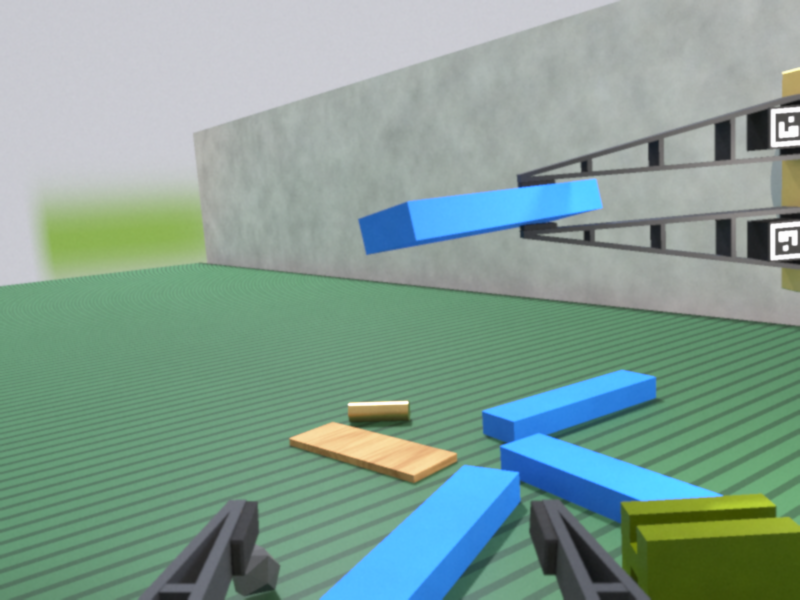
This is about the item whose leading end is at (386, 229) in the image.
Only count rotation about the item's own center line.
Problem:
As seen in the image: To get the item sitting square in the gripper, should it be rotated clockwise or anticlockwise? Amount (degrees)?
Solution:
12° clockwise
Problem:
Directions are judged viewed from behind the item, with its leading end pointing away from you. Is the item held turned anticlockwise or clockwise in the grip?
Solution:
Clockwise
